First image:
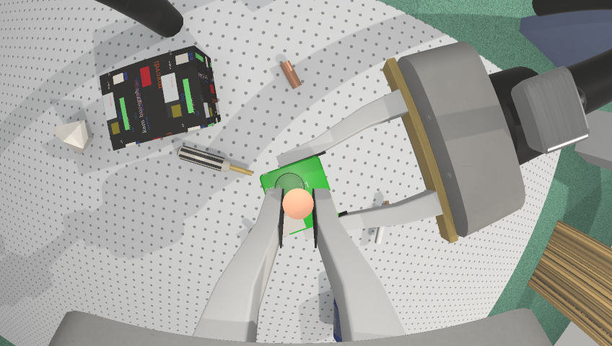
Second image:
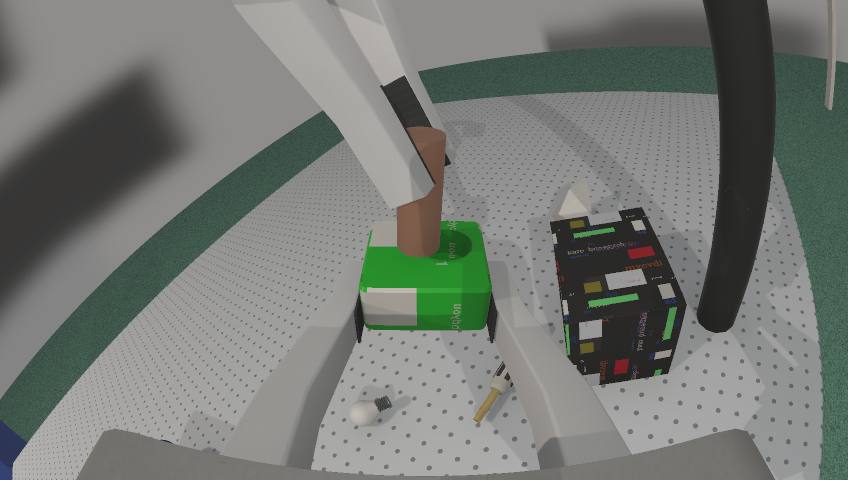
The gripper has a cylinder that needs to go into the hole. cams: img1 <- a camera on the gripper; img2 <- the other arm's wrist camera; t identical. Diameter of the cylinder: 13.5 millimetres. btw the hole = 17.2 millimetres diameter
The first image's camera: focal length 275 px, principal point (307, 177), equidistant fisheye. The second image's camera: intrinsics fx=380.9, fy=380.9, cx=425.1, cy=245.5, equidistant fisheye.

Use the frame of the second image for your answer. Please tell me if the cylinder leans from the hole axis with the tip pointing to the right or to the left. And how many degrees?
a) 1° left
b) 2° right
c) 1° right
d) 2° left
d
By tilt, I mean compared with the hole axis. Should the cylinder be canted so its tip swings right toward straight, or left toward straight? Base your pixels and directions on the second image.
Right
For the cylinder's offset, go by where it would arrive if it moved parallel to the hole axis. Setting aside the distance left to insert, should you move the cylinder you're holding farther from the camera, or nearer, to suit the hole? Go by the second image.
Farther
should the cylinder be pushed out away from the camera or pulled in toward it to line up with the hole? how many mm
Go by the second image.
pushed out away from the camera, 2.2 mm
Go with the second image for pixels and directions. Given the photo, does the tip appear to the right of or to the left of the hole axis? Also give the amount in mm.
8.9 mm left
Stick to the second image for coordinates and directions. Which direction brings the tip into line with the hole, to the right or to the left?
Right
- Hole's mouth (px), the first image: (289, 187)
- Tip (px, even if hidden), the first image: (298, 201)
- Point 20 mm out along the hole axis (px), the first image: (289, 188)
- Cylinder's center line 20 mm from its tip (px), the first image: (298, 202)
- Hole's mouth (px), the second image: (446, 244)
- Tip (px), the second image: (418, 244)
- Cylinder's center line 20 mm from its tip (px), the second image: (419, 188)
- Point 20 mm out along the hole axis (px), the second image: (448, 189)
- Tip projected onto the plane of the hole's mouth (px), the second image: (418, 247)
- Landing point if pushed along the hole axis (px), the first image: (298, 201)
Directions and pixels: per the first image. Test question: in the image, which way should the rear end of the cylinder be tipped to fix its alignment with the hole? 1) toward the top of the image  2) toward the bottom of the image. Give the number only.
2
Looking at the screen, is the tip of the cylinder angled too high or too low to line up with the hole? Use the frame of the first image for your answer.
Too low
